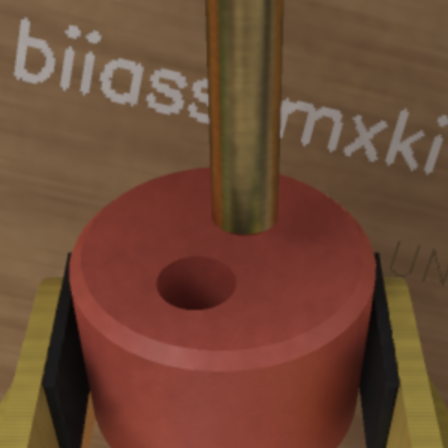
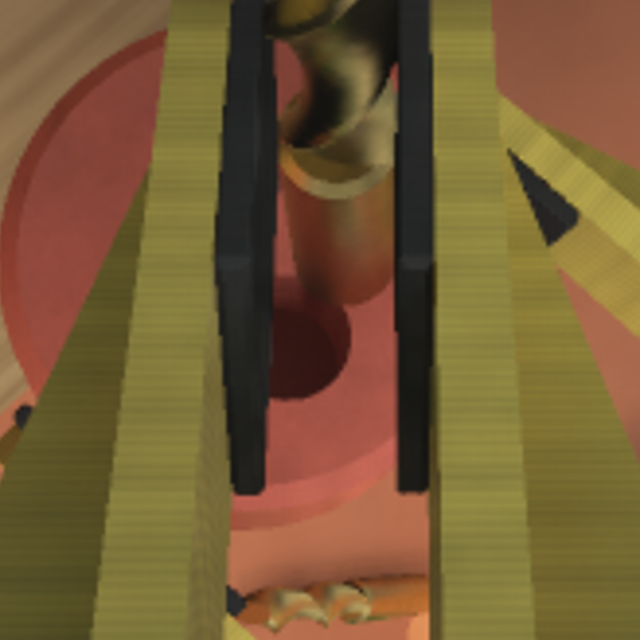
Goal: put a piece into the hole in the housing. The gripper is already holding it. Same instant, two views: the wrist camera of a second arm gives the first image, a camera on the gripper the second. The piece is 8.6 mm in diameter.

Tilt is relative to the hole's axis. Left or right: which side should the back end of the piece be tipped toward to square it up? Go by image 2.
Right

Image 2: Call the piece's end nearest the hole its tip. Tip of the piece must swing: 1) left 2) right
1

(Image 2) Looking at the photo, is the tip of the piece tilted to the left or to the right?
To the right.

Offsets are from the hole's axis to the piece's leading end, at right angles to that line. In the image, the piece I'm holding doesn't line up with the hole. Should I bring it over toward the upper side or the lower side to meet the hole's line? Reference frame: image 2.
lower

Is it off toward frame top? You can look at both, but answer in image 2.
Yes

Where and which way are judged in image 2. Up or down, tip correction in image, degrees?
Up 4°

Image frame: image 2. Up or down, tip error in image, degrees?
Down 4°

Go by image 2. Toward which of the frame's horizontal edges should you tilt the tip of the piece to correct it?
Toward the top edge

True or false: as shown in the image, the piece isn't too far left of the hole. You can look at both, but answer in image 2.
True
